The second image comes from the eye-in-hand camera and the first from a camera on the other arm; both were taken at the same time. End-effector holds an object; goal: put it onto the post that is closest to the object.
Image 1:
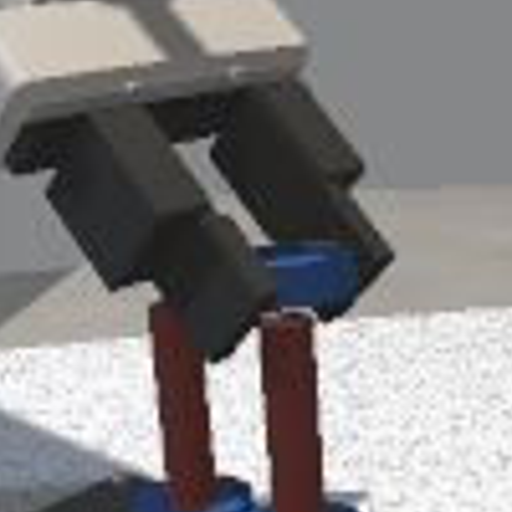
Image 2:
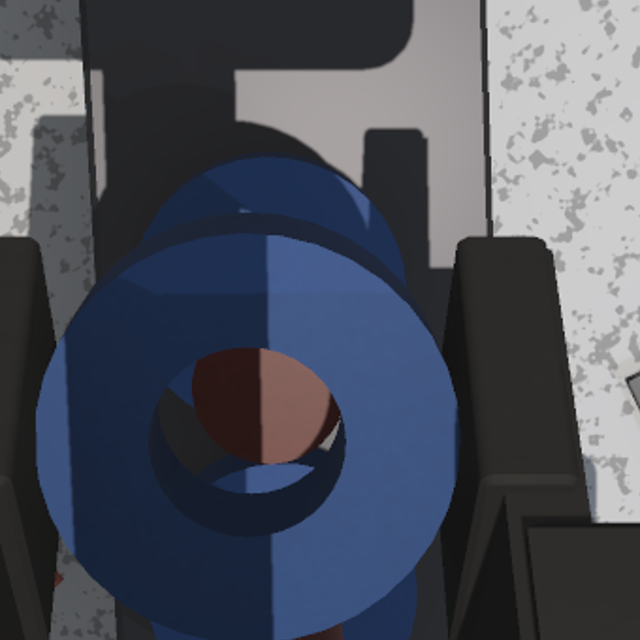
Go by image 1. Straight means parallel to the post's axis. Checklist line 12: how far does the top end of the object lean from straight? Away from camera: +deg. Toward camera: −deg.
3°
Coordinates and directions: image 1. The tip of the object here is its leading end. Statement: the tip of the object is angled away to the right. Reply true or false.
true
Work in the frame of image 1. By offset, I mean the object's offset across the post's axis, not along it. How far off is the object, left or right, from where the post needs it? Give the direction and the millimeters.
0.8 mm right
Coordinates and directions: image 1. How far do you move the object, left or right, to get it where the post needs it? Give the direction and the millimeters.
0.8 mm left
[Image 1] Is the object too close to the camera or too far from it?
Too far
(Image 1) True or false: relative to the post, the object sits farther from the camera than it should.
True
